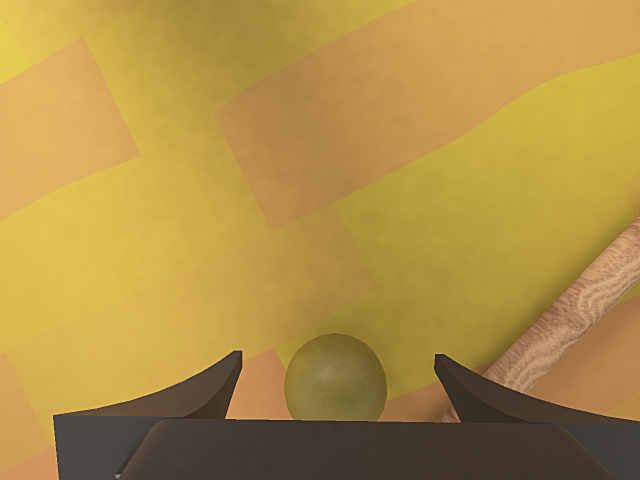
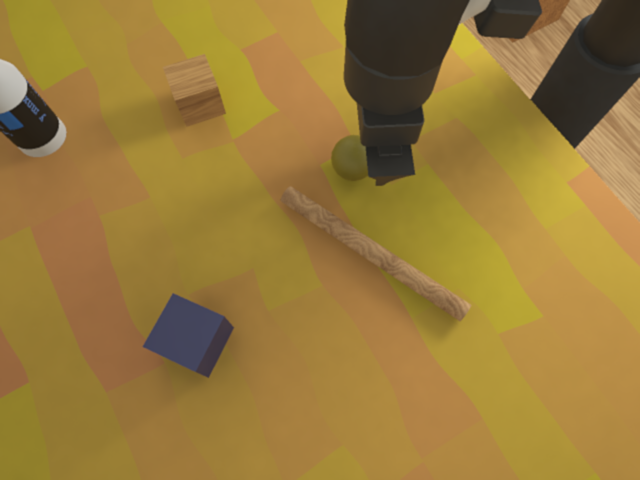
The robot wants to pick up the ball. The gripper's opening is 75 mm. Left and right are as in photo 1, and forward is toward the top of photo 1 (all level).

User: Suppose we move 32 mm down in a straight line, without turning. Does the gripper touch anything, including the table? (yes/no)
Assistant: no
